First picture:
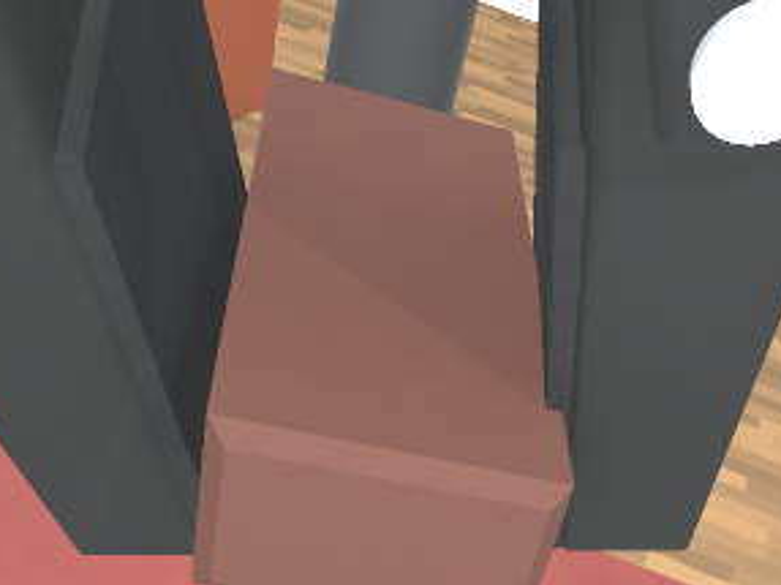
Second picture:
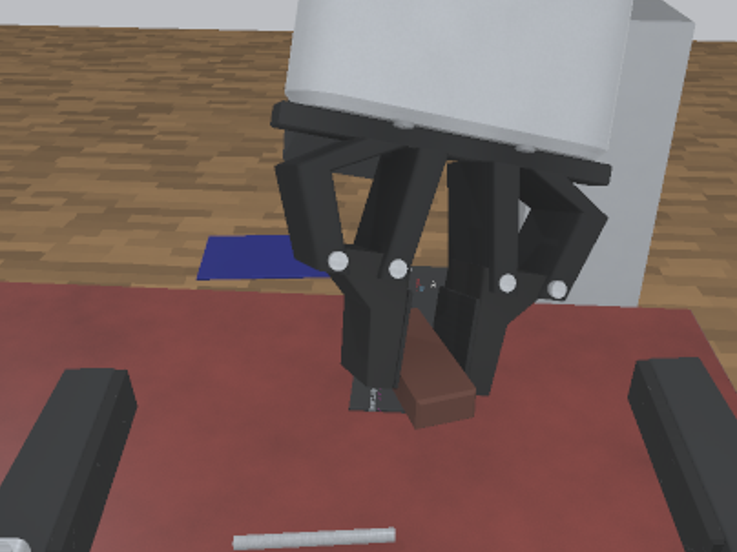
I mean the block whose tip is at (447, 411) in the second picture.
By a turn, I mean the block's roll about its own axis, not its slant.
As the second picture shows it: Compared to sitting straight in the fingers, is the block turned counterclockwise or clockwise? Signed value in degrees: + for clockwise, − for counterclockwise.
-15

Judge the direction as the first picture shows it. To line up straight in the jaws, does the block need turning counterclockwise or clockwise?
Counterclockwise
